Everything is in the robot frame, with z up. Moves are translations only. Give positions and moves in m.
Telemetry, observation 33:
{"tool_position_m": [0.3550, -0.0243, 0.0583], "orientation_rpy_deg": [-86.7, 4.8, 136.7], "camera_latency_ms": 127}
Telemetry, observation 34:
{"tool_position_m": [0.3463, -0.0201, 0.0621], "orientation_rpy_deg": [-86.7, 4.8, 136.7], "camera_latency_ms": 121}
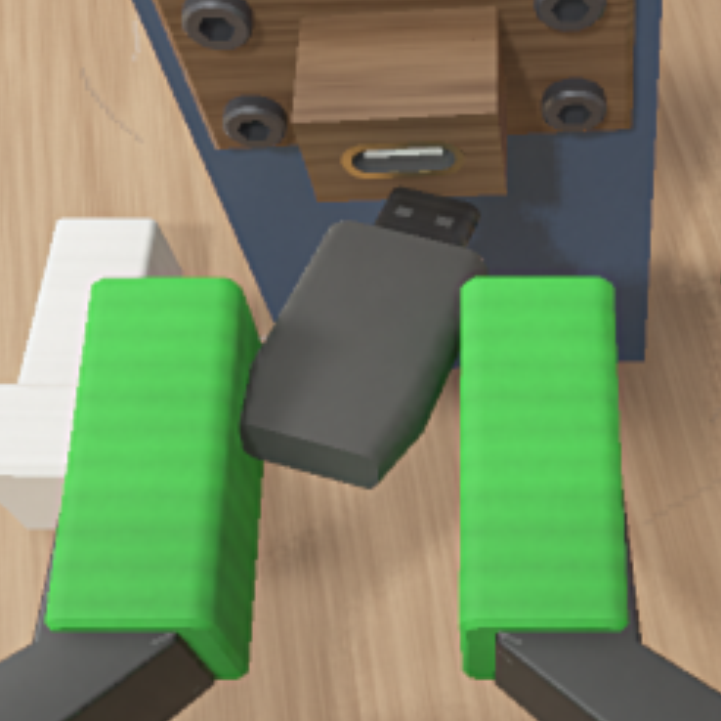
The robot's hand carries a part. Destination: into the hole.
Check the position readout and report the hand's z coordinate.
0.0621 m
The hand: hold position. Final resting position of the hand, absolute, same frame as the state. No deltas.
[0.3463, -0.0201, 0.0621]
